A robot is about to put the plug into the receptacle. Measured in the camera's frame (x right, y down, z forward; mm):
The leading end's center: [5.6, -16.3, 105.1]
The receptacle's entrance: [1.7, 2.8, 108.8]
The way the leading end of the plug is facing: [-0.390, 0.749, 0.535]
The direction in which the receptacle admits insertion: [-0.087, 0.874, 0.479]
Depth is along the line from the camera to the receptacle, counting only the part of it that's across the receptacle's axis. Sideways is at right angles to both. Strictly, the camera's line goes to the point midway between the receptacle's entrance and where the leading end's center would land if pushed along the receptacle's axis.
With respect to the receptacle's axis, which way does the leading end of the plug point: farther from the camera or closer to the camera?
farther
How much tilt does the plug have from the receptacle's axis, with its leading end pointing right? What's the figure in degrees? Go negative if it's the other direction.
-18
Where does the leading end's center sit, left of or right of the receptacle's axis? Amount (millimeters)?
2 mm right
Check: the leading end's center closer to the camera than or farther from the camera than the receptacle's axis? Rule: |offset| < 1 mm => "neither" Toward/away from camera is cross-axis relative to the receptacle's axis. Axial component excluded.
farther
